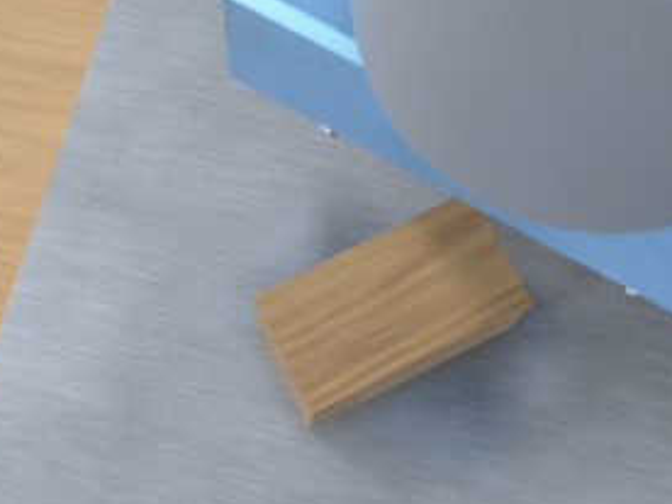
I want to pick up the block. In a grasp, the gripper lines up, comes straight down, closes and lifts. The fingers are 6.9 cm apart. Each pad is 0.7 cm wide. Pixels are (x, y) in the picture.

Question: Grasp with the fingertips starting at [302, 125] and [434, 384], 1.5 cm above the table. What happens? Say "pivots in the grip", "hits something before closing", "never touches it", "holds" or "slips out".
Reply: holds
